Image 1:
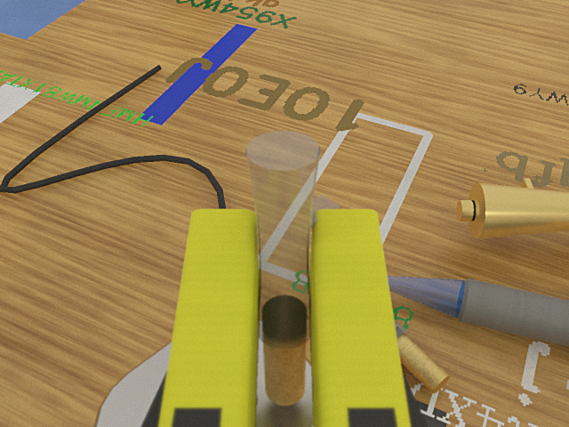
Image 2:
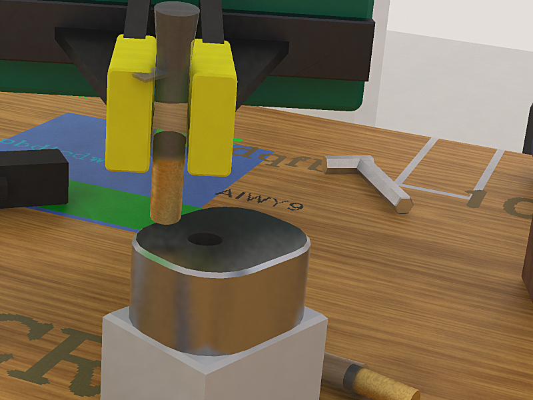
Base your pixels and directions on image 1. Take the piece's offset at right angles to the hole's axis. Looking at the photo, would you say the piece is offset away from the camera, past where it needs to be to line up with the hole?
No

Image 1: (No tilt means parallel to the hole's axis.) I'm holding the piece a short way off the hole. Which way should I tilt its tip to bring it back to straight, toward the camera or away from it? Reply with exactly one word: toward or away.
away

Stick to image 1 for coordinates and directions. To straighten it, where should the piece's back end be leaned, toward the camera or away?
It should be leaned toward the camera.

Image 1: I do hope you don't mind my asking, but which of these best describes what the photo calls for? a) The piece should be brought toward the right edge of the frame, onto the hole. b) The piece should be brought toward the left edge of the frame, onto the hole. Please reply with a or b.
b
